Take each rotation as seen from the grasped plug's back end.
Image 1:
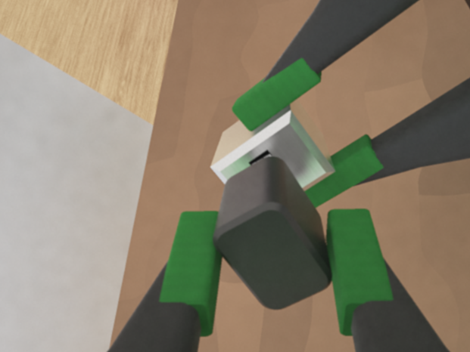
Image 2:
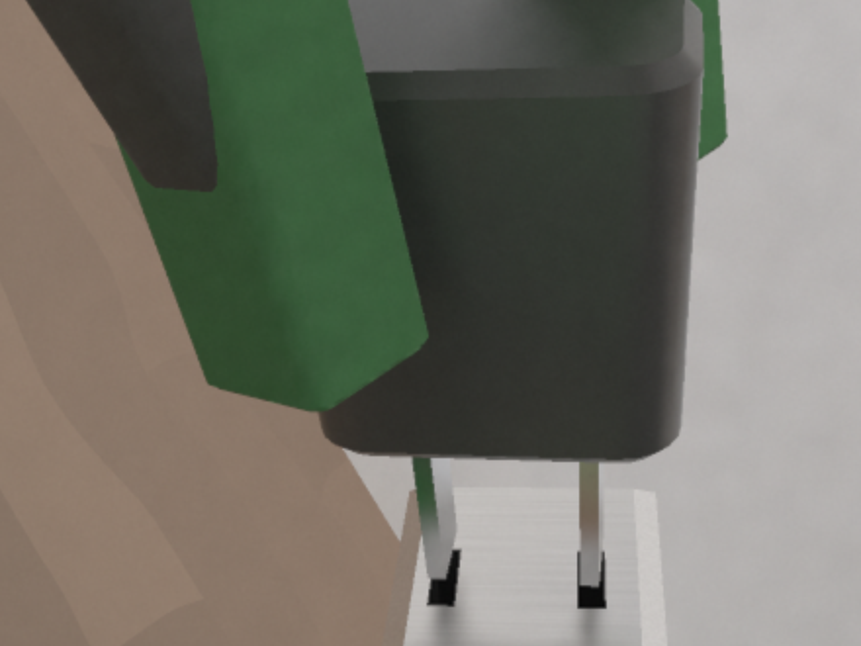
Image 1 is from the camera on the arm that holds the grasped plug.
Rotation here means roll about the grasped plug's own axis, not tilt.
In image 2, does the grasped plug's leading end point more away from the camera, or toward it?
away
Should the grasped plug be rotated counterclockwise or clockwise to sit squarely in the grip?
clockwise
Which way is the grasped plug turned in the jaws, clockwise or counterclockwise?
counterclockwise
